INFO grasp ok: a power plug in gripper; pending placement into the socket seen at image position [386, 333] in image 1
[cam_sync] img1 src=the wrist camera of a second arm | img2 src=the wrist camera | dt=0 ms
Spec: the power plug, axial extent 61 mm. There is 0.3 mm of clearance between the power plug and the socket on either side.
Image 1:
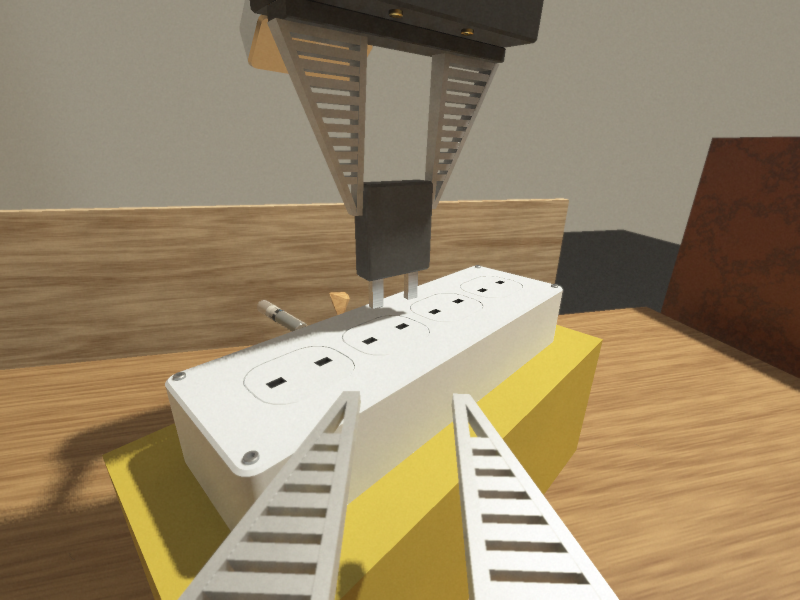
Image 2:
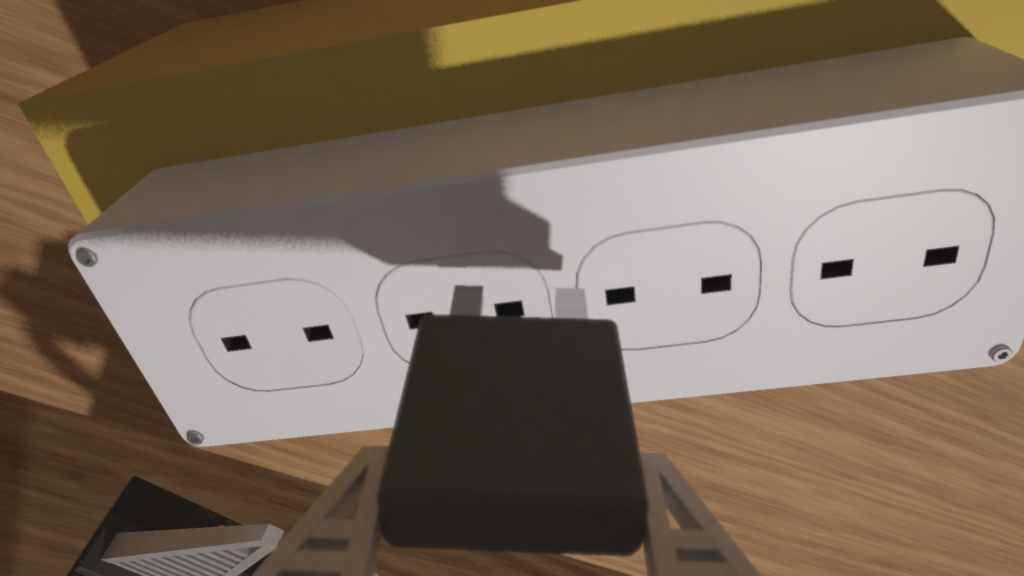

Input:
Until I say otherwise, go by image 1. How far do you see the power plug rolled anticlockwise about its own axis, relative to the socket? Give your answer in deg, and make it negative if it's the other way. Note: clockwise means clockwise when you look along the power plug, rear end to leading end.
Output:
-11
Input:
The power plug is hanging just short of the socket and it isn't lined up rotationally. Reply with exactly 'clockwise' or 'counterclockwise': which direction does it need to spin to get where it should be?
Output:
counterclockwise
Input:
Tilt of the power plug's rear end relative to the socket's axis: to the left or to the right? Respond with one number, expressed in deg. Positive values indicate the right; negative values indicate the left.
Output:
0
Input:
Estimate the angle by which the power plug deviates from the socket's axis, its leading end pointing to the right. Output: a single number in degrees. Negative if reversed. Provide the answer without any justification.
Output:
0
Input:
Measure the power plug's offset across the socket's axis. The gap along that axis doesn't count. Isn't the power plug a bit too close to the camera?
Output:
No
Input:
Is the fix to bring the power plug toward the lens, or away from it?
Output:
Toward the lens, 18.1 mm.
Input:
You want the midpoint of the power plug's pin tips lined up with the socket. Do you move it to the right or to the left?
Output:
Left
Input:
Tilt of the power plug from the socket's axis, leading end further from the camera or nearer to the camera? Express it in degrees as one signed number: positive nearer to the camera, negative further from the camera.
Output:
0
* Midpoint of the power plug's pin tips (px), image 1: x=393, y=302
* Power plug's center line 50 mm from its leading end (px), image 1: x=394, y=205
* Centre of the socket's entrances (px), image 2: x=464, y=315
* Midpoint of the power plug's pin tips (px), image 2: x=519, y=293
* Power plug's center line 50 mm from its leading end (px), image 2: x=513, y=469
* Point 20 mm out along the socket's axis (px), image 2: x=456, y=368
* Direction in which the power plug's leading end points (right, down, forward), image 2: [0.04, -0.55, 0.83]
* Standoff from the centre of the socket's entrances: 8.9 mm
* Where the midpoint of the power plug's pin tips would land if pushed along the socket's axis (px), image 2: x=520, y=271
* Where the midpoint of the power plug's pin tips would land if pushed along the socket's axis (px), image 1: x=393, y=317
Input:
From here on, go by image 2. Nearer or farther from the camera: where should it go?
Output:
farther
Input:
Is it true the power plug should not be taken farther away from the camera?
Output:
No
